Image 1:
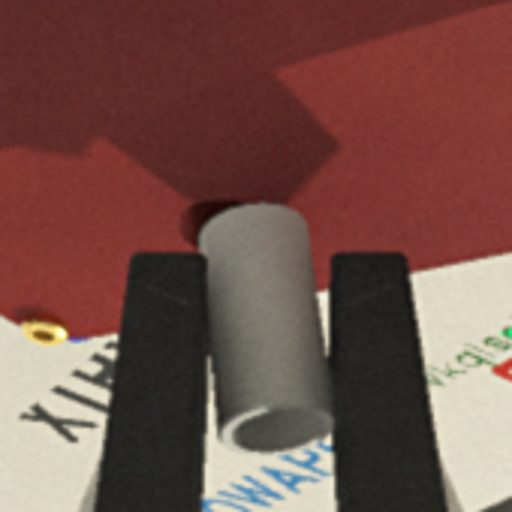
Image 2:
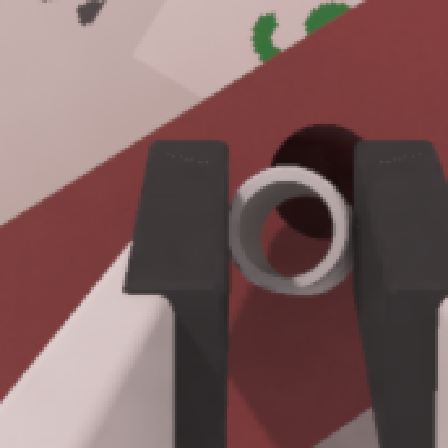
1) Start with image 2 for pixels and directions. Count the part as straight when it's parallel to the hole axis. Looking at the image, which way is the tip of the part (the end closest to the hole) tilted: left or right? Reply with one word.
right

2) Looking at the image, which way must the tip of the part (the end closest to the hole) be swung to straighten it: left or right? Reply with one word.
left

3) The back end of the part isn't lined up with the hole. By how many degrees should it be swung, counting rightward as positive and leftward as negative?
+14°

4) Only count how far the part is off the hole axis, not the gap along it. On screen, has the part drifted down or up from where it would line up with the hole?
Down

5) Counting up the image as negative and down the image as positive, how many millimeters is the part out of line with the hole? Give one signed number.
+6.6 mm

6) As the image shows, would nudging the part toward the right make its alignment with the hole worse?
No

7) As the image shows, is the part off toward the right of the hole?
No

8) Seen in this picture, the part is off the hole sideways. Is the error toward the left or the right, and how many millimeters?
Toward the left, 3.2 mm
